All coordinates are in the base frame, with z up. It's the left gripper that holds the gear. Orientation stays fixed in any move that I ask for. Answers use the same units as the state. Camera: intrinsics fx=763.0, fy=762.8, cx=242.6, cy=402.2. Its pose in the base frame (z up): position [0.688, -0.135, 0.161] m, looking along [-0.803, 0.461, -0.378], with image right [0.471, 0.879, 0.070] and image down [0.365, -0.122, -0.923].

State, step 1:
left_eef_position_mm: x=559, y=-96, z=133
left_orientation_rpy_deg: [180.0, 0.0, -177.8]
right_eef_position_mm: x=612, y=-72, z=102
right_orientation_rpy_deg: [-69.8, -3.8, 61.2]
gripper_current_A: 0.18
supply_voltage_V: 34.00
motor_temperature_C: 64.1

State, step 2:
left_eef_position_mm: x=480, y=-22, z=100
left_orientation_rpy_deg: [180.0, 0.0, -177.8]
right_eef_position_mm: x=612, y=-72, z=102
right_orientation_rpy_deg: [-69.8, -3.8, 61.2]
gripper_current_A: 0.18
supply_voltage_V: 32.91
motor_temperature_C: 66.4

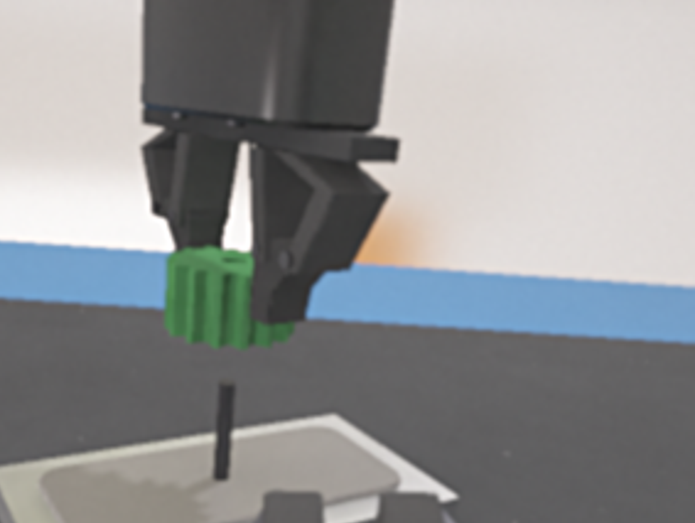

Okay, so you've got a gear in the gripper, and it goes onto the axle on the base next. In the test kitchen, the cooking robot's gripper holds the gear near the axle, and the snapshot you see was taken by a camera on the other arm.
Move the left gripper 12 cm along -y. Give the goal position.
x=480, y=-142, z=100
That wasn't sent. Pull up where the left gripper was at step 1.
x=559, y=-96, z=133
